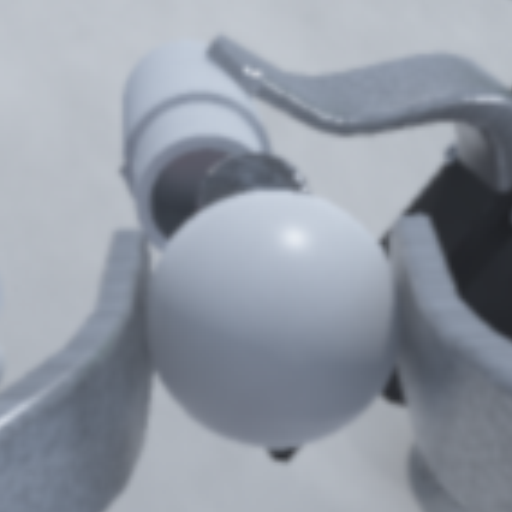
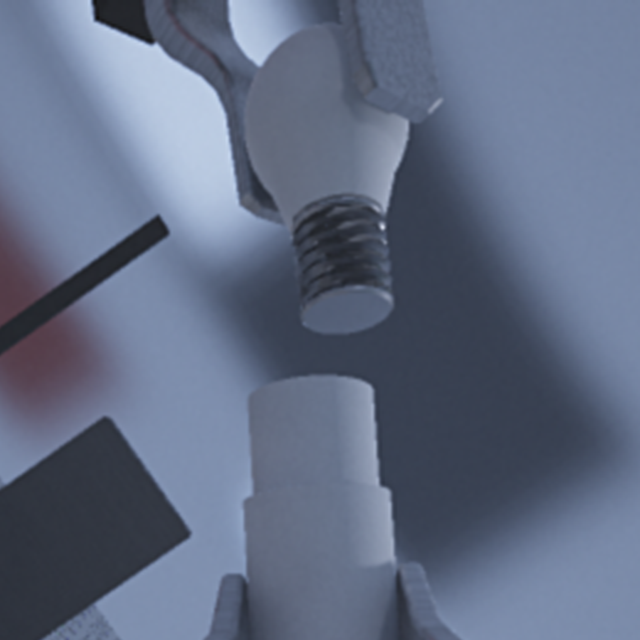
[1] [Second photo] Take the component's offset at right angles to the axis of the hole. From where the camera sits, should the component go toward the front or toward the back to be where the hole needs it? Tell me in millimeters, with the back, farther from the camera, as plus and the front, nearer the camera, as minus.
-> +1.4 mm
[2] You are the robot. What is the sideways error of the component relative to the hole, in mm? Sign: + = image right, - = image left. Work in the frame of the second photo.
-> +6.2 mm
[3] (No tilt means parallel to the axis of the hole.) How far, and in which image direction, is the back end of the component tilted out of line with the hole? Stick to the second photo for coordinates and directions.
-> 2° to the left
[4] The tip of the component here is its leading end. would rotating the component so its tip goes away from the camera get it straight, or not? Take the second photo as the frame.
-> yes
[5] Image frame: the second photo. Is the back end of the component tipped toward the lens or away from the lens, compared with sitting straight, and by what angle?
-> Away from the lens, 2°
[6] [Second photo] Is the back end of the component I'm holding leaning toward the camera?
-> No.
